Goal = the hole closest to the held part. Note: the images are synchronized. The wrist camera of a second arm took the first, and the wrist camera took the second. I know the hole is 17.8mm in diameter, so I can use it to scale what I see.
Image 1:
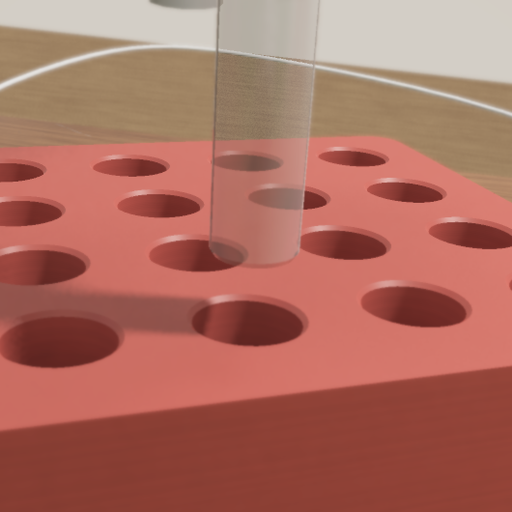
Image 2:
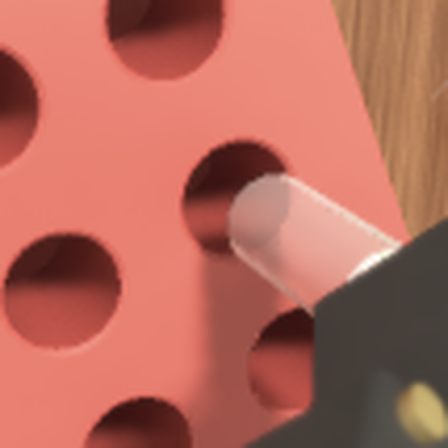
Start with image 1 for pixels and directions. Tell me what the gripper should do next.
It's lined up and straight, so guide it straight in.
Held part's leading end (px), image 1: [253, 253]
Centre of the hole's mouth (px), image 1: [247, 318]
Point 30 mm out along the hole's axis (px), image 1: [259, 127]
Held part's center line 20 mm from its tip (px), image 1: [261, 120]
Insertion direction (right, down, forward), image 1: [-0.05, 0.88, 0.48]
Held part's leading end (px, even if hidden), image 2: [269, 219]
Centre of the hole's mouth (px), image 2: [240, 201]
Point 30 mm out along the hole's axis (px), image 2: [326, 262]
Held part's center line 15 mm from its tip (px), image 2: [313, 251]
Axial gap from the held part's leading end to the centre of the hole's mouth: 11.1 mm
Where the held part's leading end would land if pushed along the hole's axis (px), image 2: [240, 199]
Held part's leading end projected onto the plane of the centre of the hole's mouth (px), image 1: [249, 318]
